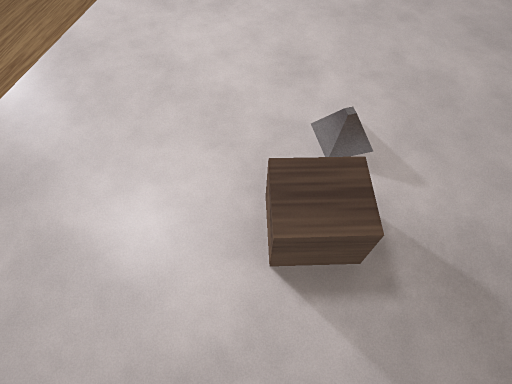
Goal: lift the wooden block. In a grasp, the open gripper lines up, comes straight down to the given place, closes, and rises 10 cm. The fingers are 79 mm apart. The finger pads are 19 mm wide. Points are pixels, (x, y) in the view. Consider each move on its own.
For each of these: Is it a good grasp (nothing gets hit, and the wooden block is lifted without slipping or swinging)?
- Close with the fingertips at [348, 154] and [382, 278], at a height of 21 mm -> Yes
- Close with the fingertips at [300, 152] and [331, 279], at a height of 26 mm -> Yes
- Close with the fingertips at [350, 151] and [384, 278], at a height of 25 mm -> Yes
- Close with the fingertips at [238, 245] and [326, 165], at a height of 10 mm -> No
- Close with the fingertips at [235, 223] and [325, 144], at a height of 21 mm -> No
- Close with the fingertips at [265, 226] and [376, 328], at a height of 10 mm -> No
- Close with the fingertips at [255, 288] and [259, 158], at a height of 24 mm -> No
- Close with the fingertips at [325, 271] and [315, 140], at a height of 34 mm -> Yes
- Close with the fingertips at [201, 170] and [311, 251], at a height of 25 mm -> No
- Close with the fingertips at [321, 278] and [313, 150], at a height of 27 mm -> Yes
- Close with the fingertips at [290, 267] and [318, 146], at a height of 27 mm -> Yes
